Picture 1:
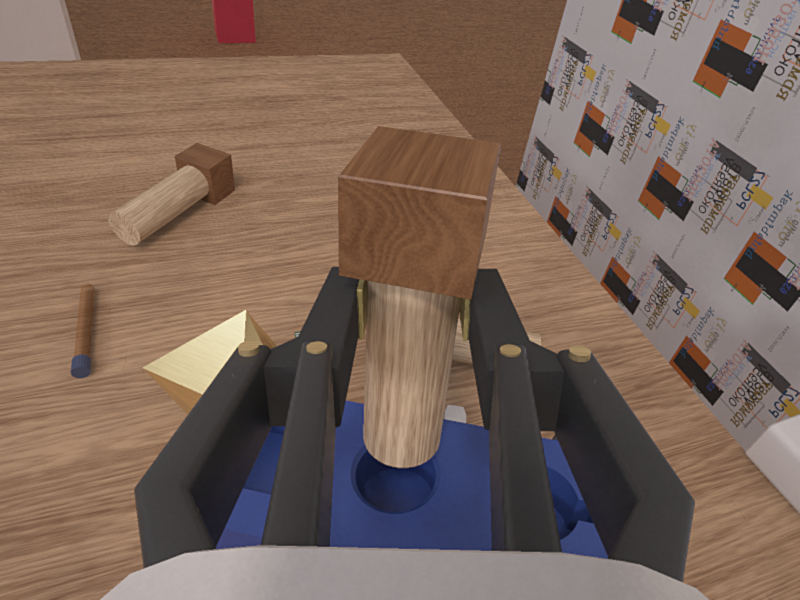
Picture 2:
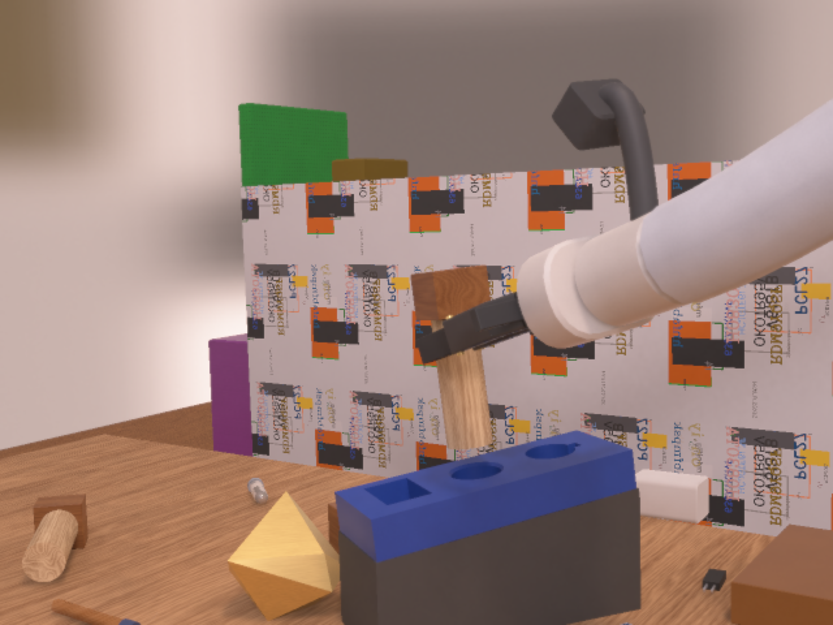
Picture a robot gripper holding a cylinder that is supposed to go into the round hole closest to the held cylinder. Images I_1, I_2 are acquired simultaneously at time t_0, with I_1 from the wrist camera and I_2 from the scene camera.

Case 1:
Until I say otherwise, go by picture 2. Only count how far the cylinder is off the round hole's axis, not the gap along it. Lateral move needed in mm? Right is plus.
1.6 mm
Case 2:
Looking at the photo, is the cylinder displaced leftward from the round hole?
Yes
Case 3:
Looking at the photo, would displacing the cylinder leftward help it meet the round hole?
No
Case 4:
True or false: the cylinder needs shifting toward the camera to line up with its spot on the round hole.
True
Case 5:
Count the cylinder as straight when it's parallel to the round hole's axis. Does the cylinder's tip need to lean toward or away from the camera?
It needs to lean away from the camera.
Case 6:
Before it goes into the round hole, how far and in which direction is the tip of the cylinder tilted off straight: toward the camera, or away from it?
6° toward the camera
